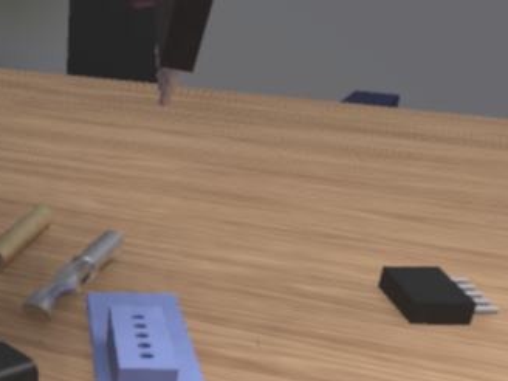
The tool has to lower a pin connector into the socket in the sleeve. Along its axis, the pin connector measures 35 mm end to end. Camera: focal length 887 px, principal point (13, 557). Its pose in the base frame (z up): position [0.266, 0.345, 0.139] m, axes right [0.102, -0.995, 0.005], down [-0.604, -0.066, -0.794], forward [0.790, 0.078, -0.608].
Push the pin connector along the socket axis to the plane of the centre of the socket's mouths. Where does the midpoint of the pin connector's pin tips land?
(137, 334)

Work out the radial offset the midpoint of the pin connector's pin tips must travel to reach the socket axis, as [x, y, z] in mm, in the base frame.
[0.1, -1.3, 0.0]

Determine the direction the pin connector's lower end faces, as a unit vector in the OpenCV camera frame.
[-0.14, 0.61, 0.78]

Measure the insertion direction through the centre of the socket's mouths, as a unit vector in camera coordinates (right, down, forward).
[0.00, 0.79, 0.61]

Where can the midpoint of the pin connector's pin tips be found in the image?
(162, 77)

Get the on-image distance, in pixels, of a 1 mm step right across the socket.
3.0

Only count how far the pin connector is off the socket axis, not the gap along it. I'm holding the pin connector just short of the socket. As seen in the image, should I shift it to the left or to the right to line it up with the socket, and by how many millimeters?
To the right, 1.3 mm

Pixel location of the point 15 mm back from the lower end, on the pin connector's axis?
(177, 20)

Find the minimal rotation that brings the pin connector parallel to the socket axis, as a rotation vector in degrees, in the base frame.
[-9, 14, 0]

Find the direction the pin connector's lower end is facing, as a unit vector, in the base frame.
[0.24, 0.16, -0.96]

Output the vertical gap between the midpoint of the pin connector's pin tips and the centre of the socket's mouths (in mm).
76.9 mm

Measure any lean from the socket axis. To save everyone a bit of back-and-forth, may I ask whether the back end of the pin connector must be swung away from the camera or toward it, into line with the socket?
Away

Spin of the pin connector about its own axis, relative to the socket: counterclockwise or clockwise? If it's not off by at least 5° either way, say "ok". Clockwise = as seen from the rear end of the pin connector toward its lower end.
ok

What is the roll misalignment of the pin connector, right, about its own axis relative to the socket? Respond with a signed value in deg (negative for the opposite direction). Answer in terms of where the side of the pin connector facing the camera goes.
-2

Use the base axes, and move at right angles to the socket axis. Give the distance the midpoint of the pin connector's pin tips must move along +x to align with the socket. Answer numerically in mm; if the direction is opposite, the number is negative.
0.1

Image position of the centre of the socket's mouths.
(141, 334)

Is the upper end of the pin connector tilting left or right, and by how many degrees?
Right, 10 degrees

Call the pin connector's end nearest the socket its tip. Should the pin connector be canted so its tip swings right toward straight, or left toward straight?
Right

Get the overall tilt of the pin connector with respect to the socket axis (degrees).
17°
